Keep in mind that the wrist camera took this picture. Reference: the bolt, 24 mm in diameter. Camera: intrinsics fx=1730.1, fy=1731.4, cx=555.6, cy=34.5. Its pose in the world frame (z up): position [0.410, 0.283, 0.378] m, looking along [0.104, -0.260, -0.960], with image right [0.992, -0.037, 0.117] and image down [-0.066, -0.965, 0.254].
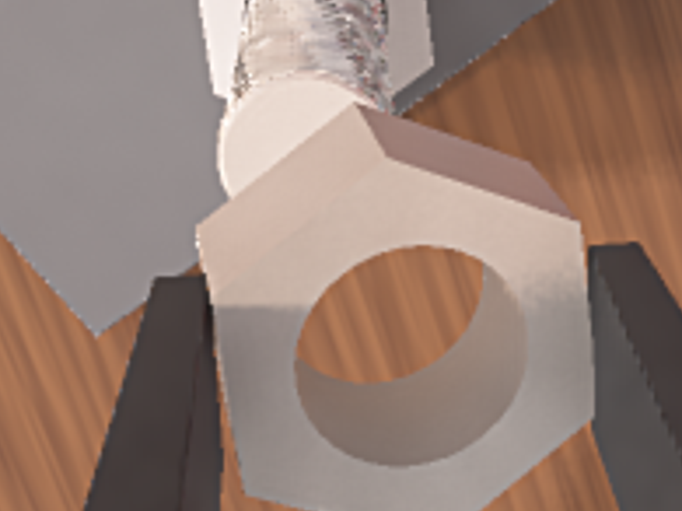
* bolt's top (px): (306, 158)
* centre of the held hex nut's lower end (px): (378, 283)
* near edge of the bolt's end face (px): (307, 79)
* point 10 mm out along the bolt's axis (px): (305, 184)
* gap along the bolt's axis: 32 mm
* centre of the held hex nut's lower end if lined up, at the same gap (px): (300, 250)
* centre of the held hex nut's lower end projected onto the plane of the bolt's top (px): (374, 188)
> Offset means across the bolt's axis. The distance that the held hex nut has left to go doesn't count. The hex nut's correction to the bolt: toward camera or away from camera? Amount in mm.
Toward camera, 4 mm.
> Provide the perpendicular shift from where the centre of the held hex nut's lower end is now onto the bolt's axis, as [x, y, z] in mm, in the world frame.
[-8.5, 4.7, 0.0]
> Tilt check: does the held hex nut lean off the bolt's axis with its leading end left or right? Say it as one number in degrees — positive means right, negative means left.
-9
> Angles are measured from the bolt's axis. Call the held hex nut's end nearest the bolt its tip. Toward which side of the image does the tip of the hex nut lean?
Left
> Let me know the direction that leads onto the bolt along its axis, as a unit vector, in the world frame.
[0.00, 0.00, -1.00]
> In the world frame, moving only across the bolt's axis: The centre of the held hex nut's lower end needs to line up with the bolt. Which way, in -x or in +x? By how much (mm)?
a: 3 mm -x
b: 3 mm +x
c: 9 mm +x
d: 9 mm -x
d
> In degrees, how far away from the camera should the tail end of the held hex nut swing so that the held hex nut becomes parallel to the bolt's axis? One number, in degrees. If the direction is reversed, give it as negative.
0
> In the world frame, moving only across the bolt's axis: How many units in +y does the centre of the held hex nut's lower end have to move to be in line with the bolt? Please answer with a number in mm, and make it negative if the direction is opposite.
5
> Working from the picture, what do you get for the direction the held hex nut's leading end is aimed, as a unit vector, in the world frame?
[-0.16, 0.00, -0.99]
